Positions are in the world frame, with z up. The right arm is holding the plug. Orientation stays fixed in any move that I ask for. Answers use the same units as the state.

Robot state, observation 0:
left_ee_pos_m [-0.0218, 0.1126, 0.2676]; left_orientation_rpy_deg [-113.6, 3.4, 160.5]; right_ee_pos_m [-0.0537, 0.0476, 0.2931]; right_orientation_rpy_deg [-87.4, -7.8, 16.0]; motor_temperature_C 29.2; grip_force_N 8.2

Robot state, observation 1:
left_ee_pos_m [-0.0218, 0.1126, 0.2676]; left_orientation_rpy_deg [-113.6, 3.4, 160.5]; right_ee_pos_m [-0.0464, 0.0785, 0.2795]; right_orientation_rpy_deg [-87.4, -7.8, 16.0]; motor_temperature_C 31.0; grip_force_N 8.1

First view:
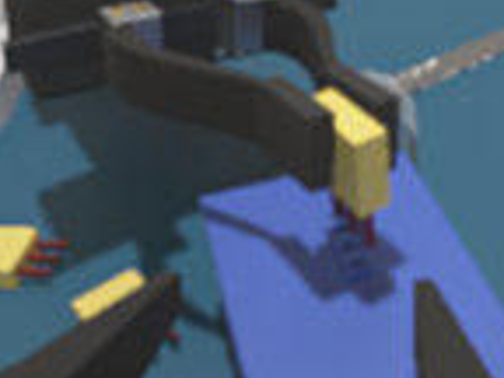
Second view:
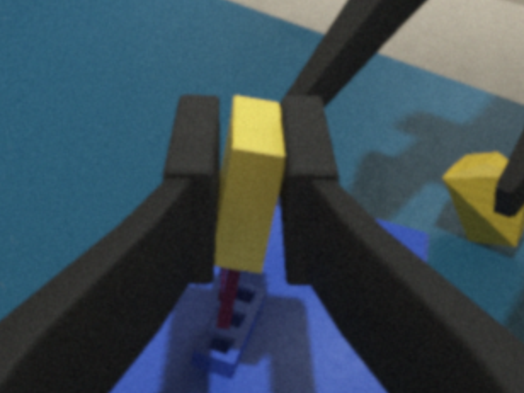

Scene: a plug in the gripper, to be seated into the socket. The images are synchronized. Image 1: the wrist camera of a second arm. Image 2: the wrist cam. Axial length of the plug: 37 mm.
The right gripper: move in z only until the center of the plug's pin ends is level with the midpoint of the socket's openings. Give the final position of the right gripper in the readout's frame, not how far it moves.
[-0.0464, 0.0785, 0.2754]
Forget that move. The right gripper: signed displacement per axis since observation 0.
[0.0073, 0.0309, -0.0136]
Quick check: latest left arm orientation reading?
[-113.6, 3.4, 160.5]
